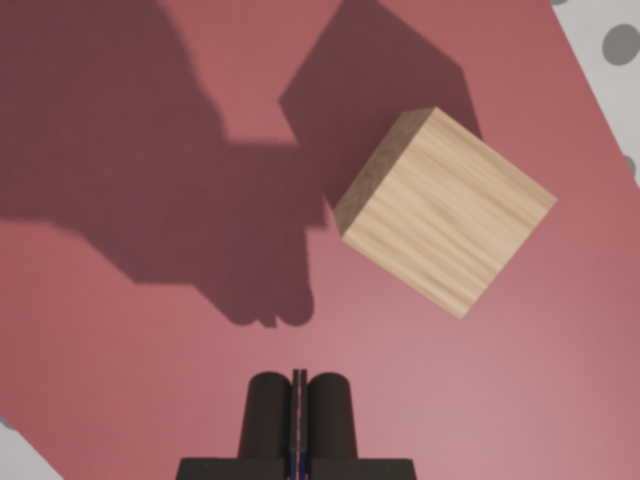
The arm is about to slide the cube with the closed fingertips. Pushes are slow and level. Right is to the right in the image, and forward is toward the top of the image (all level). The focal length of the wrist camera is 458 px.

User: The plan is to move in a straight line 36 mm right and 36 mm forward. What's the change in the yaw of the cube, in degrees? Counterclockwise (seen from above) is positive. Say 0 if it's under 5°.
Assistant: 26
